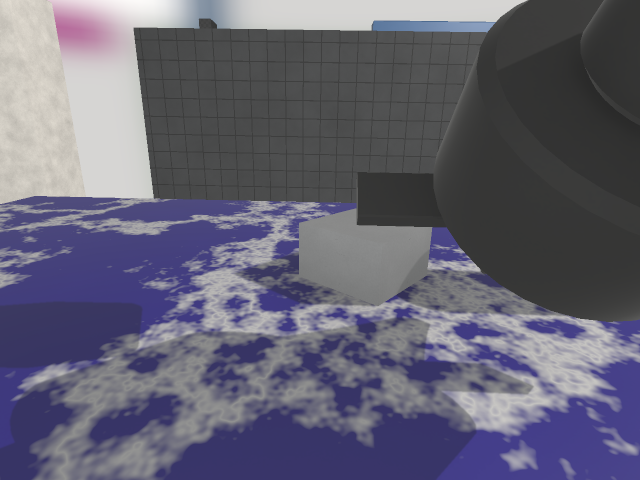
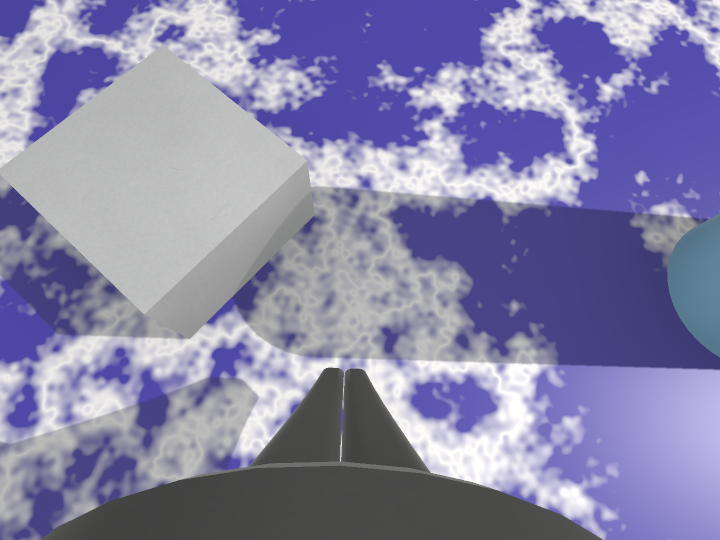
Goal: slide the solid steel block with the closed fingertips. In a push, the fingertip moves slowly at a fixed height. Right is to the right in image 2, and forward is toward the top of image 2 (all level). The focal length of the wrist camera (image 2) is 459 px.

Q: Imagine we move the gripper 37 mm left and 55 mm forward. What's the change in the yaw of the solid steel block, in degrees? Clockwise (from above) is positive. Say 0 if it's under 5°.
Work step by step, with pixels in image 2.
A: The push goes from [344, 379] to [199, 158].
In image 2, it goes mostly up.
The center of mass is at [176, 195]. Projected to the push's height, it's at [161, 175].
The push's line passes right of the center of mass.
Pushing up, right of the center of mass, turns it counterclockwise.
Answer: -19

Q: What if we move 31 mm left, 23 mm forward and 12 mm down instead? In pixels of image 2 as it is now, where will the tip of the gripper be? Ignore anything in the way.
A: [223, 293]

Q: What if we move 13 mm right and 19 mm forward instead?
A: [398, 295]

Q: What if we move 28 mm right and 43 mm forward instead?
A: [458, 205]

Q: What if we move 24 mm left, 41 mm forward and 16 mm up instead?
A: [233, 175]

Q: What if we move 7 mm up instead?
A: [344, 376]

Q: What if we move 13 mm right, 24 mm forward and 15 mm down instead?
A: [393, 291]
